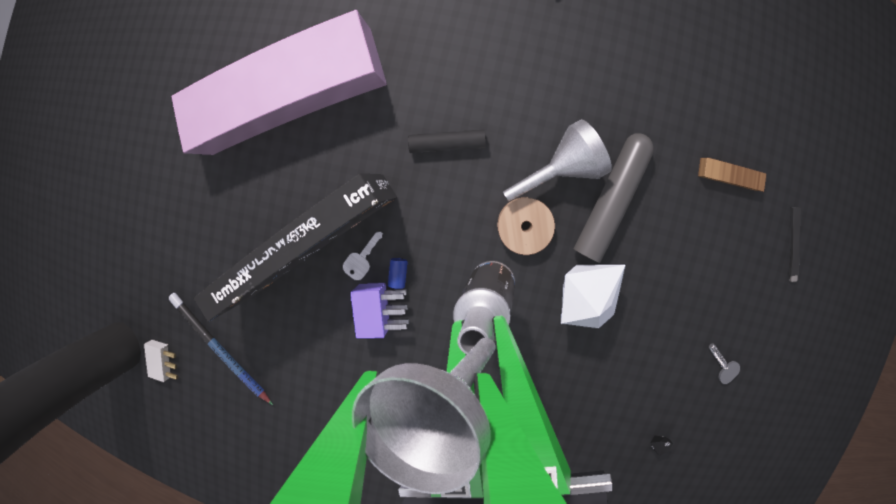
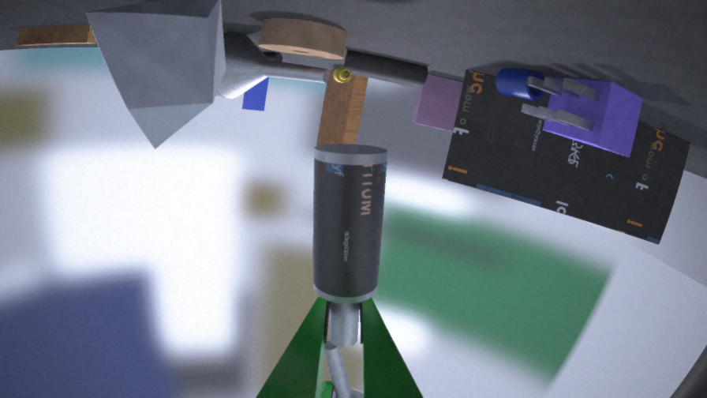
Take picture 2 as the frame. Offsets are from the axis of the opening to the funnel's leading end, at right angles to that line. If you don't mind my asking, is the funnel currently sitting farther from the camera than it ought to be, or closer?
closer
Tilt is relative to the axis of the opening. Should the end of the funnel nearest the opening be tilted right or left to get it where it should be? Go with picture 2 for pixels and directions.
right
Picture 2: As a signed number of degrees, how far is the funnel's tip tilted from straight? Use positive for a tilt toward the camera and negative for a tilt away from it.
+2°
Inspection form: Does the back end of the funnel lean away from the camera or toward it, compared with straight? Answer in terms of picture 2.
The back end leans 2° away from the camera.
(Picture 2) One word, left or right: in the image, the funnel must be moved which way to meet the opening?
right
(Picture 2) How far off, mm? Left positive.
6.5 mm
